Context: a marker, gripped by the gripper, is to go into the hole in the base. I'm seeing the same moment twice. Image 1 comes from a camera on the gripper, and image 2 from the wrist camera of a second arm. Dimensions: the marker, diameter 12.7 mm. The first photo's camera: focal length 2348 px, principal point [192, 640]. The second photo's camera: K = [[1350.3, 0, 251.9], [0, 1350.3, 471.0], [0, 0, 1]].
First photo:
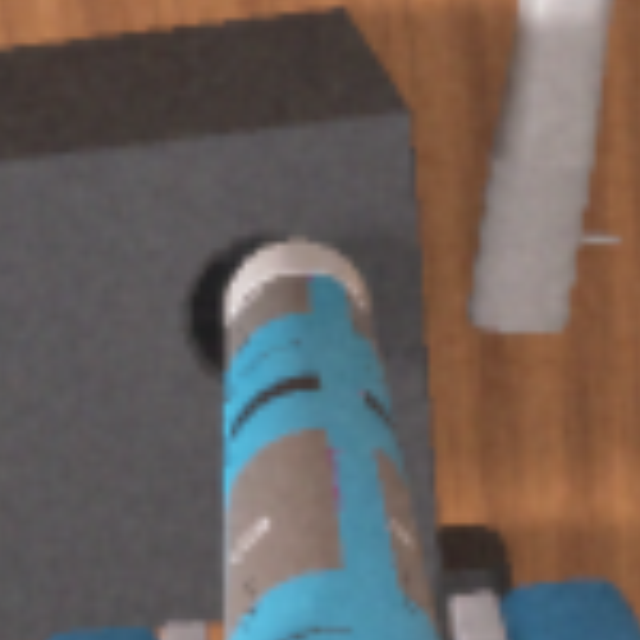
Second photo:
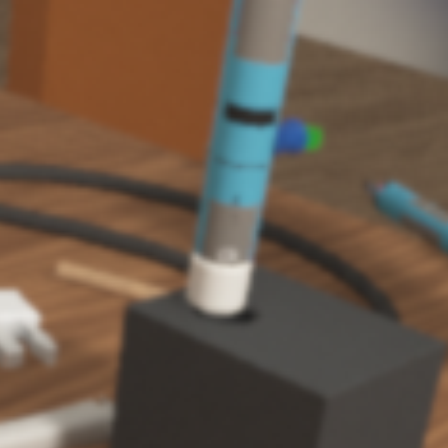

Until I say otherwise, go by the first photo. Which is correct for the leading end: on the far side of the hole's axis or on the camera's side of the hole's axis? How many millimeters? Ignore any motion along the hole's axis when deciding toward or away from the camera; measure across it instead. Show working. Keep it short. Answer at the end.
The first photo: leading end at [296, 308], hole at [266, 315]
The second photo: leading end at [214, 302], hole at [225, 310]
Let g be the gap along the axis, d the offset away from the first photo's camera, and s the offset to the right in the first photo
s ≈ 2.8 mm
In the first photo it looks 0.2 mm out along the axis: 0.33 g + 0.95 d - 0.02 s = 0.2
In the second photo it looks 1.4 mm out along the axis: 0.93 g + 0.34 d + 0.15 s = 1.4
Solving: g = 1.1 mm, d = -0.1 mm
So: camera's side, 0.1 mm
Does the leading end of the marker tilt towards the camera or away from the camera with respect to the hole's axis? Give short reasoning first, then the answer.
Leading end at [296, 308]
50 mm back along its center line: [315, 492]
If it were straight, that would be at [373, 527]
The difference has a component of 50.5 px towards the camera
At about 12.95 px/mm, that's 50.5 / 12.95 = 3.9 mm
Its rear end leans asin(3.9 / 50) = 4° that way, so its leading end points away from the camera
So: away
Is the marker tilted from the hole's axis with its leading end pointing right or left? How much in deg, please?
right, 4°
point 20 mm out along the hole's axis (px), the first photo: [290, 391]
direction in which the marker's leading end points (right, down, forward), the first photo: [0.01, -0.39, 0.92]
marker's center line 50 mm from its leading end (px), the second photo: [253, 79]
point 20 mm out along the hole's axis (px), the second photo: [238, 222]
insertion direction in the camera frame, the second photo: [-0.15, 0.87, 0.47]
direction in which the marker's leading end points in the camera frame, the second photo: [-0.17, 0.82, 0.55]
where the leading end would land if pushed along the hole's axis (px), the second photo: [213, 306]
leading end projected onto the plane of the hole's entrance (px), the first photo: [295, 304]
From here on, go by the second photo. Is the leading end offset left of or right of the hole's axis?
left
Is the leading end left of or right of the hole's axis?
left
